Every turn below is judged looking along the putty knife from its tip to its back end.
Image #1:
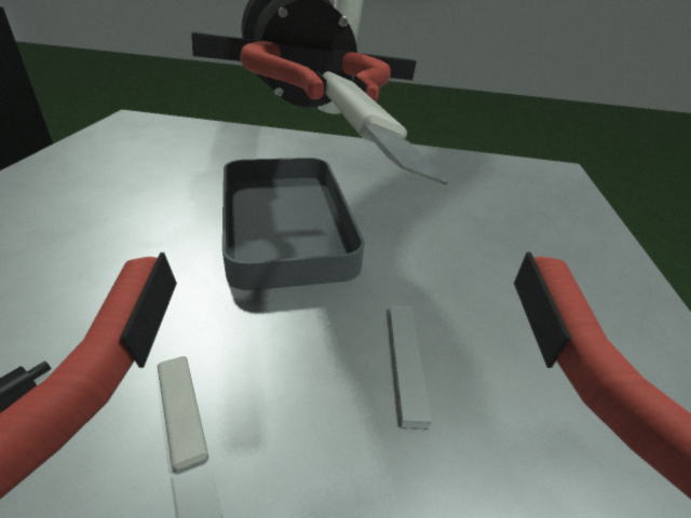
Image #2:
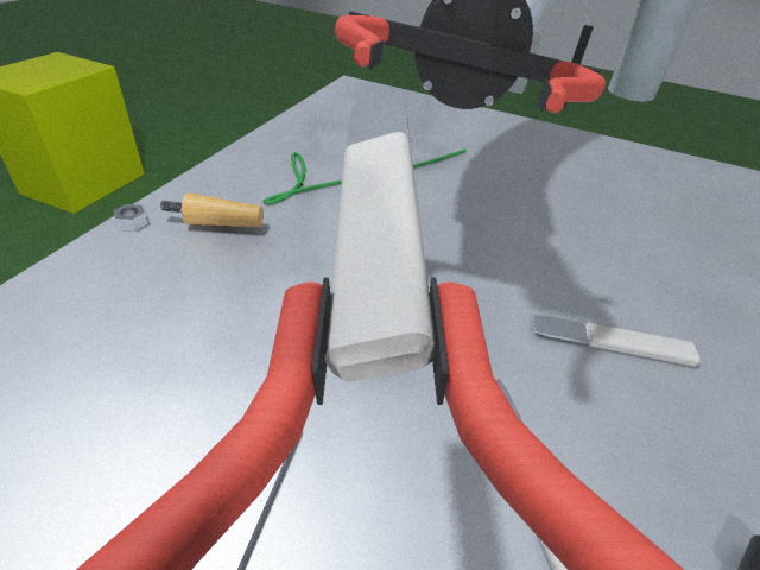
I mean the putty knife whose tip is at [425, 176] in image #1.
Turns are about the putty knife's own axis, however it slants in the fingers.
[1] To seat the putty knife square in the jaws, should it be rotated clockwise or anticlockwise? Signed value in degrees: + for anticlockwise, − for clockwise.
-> +16
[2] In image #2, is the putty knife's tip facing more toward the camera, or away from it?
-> away
